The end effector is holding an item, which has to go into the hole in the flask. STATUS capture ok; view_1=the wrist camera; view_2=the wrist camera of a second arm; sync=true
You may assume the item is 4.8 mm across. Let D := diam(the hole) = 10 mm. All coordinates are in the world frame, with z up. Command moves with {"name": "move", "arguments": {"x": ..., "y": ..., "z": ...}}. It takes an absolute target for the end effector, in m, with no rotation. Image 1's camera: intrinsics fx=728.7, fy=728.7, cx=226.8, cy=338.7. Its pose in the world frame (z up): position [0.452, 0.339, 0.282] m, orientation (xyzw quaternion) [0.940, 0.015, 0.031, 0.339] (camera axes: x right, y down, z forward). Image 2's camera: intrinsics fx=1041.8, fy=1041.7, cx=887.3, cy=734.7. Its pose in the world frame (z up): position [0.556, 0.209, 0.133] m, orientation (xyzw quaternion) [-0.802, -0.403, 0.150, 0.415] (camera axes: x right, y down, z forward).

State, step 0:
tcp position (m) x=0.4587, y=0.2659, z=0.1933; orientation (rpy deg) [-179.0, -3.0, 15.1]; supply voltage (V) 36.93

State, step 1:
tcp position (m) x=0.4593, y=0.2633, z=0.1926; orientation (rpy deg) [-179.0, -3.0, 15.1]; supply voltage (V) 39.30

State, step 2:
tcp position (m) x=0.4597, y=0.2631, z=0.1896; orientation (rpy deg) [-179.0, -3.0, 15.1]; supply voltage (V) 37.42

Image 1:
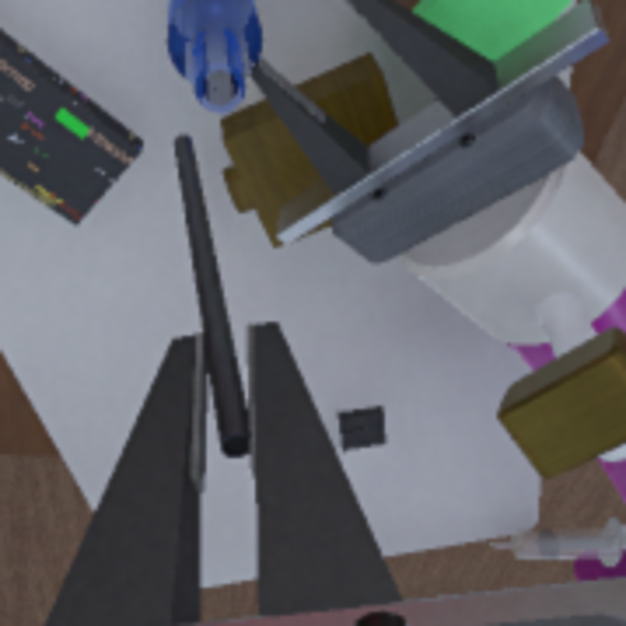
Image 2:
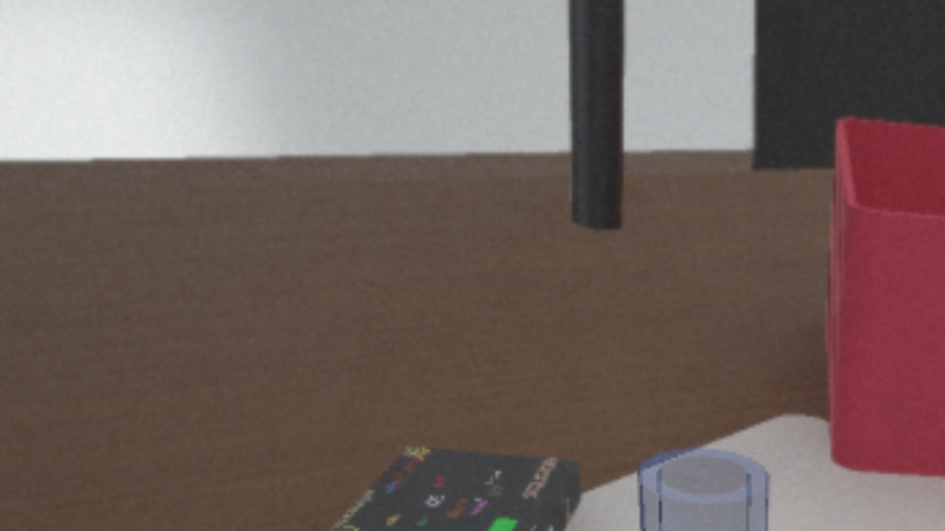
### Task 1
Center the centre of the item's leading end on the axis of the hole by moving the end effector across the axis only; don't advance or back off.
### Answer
{"name": "move", "arguments": {"x": 0.4698, "y": 0.2687, "z": 0.1896}}
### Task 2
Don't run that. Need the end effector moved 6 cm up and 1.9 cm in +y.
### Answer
{"name": "move", "arguments": {"x": 0.4597, "y": 0.2821, "z": 0.2496}}
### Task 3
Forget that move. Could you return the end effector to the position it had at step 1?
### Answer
{"name": "move", "arguments": {"x": 0.4593, "y": 0.2633, "z": 0.1926}}
